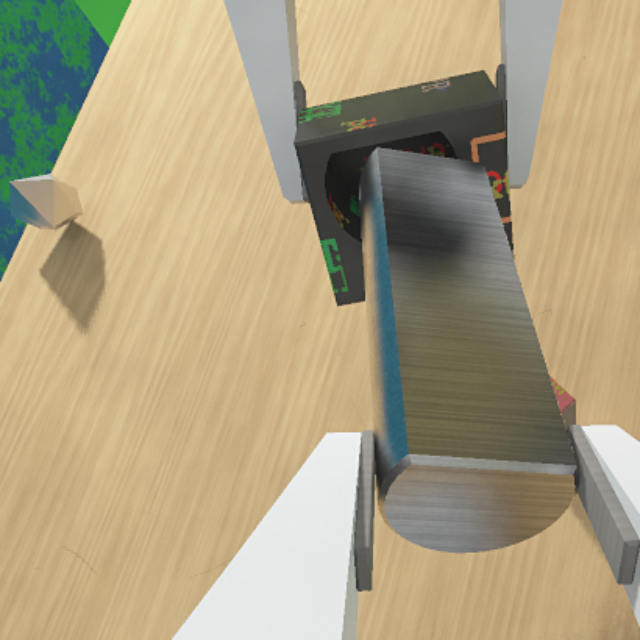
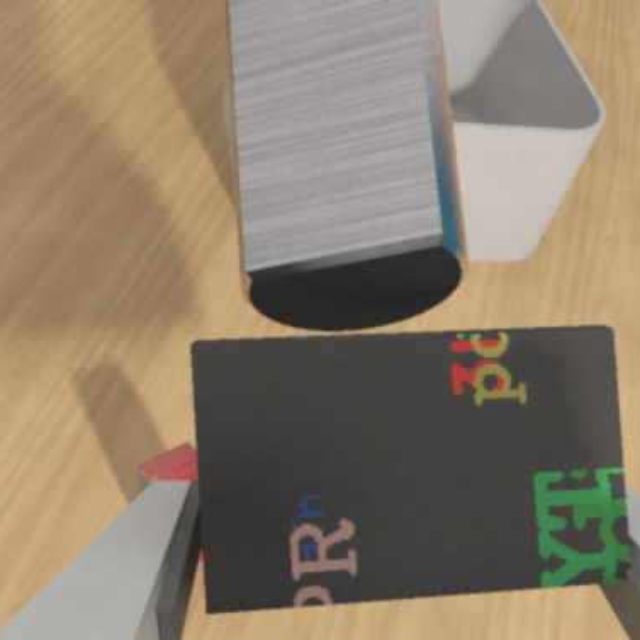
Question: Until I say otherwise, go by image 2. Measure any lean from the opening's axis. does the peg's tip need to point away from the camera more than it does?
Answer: yes
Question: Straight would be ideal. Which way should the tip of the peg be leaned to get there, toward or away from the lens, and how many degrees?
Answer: Away from the lens, 9°
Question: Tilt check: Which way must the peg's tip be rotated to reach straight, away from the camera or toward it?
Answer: The tip must be rotated 9° away from the camera.
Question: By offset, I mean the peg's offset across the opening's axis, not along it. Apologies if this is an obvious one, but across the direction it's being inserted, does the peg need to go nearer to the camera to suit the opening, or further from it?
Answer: further
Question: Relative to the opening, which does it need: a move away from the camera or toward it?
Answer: away
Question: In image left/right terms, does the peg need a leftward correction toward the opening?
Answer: No
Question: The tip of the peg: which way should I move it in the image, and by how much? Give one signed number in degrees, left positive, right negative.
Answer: 2°
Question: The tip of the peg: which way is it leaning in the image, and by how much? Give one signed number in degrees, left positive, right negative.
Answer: -2°
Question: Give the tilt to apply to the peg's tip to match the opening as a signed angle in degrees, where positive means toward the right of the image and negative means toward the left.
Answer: -2°
